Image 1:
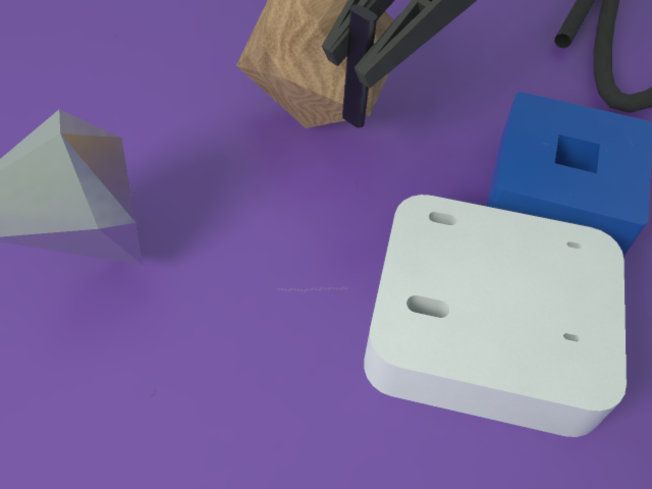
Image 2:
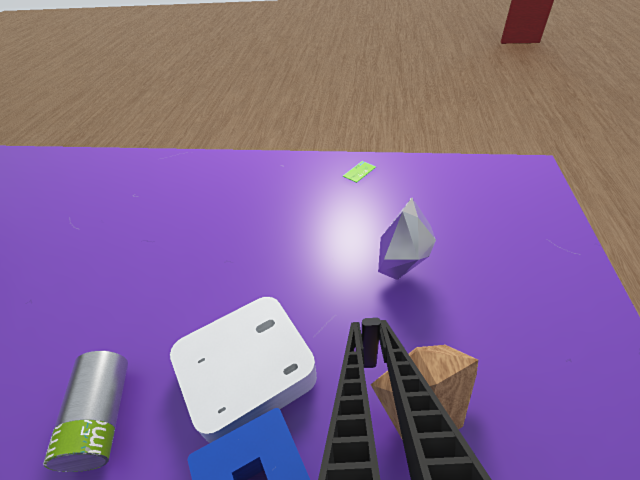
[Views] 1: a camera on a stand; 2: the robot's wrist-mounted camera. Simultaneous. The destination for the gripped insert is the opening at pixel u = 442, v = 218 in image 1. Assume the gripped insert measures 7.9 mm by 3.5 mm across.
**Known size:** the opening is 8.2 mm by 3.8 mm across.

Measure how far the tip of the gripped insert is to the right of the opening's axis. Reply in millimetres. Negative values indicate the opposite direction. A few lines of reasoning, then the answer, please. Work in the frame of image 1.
Tip at [353, 120], opening at [442, 218]
Gap along the axis ≈ 9.1 mm
Pushed straight in, it lands at [351, 140]
Its miss has a component of 103.8 px to the left
Scale that way ≈ 3.33 px/mm
Offset = 103.8 / 3.33 = 31.2 mm
Final answer: -31.2
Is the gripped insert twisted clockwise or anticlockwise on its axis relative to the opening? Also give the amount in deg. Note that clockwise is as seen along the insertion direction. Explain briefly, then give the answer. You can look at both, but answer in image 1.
Across its tip, its midline runs from [343, 113] to [362, 126]
Matched to the opening, that would run from [340, 117] to [365, 122]
So it's rolled about 30° clockwise
Final answer: clockwise, 30 degrees
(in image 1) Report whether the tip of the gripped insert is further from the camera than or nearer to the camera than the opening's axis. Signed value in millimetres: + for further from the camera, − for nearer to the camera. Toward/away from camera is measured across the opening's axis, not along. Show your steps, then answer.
Image 1: tip at [353, 120], opening at [442, 218]
Image 2: tip at [368, 364], opening at [290, 369]
Let g be the gap along the axis, d the offset away from image 1's camera, and s the offset to the right in image 1
s ≈ -31.1 mm
In image 1 it looks 21.5 mm out along the axis: 0.63 g + 0.77 d + 0.09 s = 21.5
In image 2 it looks -9.0 mm out along the axis: 0.44 g - 0.86 d - 0.25 s = -9.0
Solving: g = 9.1 mm, d = 24.1 mm
Final answer: 24.1
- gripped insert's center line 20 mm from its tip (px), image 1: [358, 68]
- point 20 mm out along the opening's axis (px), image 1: [455, 173]
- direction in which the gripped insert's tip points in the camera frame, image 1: [-0.04, 0.58, 0.82]
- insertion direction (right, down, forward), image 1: [-0.04, 0.58, 0.82]
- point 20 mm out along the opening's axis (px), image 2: [285, 350]
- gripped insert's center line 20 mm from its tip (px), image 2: [369, 344]
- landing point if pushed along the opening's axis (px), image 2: [367, 372]
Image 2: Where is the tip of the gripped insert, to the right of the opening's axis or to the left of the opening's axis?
right
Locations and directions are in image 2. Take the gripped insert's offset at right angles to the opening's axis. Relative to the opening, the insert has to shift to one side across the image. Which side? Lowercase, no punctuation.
left
